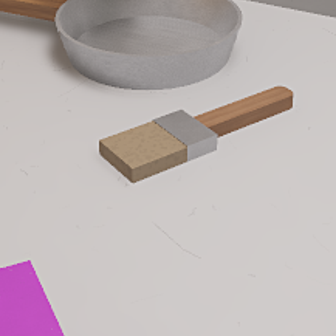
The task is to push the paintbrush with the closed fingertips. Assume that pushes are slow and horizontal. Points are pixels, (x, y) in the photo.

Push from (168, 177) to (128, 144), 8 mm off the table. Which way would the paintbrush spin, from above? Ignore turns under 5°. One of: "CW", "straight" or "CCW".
CW
